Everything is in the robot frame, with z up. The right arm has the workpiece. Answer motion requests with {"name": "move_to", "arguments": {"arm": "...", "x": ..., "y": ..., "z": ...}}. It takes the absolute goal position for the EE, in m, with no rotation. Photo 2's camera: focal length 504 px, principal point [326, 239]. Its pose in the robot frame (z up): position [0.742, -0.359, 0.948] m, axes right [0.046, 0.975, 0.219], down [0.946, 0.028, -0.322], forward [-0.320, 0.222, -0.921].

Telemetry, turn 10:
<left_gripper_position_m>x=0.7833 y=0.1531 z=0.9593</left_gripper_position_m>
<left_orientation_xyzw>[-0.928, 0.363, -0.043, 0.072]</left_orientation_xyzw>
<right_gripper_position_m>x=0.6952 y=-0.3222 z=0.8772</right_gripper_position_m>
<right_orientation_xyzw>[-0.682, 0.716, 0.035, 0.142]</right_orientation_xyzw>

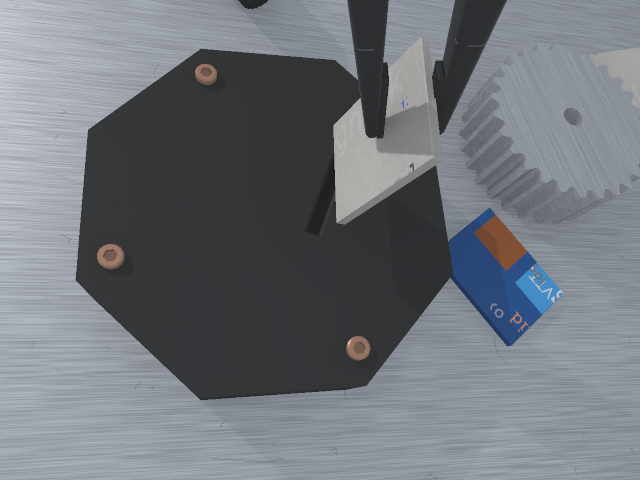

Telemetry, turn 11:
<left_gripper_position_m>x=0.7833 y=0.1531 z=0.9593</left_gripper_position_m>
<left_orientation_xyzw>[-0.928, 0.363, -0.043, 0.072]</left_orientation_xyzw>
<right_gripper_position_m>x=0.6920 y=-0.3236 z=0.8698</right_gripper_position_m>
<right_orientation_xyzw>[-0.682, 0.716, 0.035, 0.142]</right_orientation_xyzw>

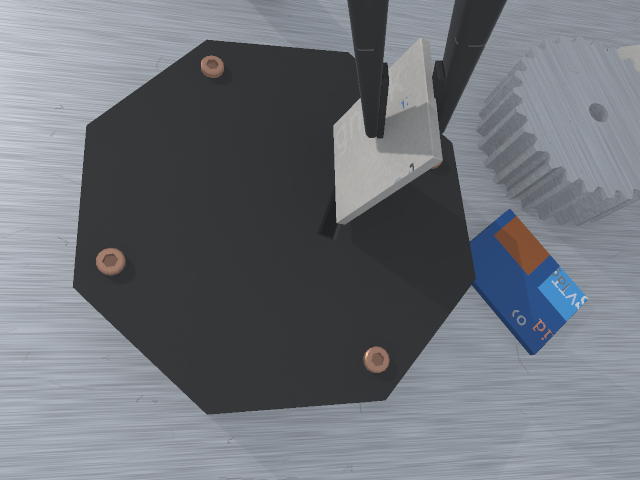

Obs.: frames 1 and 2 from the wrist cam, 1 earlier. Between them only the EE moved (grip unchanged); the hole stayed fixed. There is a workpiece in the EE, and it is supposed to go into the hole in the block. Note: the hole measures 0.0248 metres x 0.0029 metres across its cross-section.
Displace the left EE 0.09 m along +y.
{"name": "move_to", "arguments": {"arm": "left", "x": 0.7833, "y": 0.2431, "z": 0.9593}}

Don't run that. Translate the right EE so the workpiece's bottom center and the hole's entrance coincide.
{"name": "move_to", "arguments": {"arm": "right", "x": 0.6942, "y": -0.3219, "z": 0.8676}}
